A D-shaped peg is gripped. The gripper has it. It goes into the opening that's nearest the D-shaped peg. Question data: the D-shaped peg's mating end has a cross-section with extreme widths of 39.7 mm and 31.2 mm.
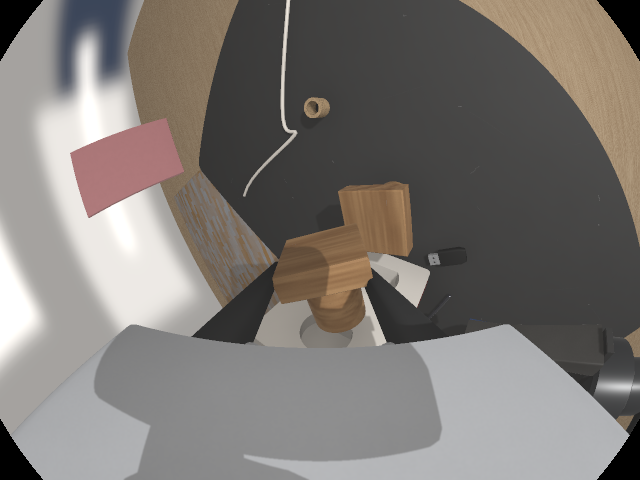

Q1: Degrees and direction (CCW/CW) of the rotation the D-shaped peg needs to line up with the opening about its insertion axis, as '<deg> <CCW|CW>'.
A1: 35 CW

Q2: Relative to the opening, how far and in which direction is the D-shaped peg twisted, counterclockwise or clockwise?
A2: It's twisted 35° counterclockwise.

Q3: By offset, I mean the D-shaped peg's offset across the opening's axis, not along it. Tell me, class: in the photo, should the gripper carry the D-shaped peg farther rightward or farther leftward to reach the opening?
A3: It should carry it farther leftward.

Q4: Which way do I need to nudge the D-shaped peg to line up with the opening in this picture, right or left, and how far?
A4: Left, 10 mm

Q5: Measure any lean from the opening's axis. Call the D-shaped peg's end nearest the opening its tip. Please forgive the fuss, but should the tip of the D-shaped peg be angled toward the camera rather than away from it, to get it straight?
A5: No

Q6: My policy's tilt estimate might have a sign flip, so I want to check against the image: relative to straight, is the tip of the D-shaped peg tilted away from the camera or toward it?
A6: The tip is tilted toward the camera.

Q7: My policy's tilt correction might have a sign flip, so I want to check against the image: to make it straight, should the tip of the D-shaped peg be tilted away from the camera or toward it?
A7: The tip should be tilted away from the camera.

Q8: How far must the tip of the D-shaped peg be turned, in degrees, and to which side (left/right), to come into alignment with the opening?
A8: 17 degrees, left

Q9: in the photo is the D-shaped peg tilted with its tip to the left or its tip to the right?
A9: right

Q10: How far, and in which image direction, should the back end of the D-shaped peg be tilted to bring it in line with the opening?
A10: 17° to the right

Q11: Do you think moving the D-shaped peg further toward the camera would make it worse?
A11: No
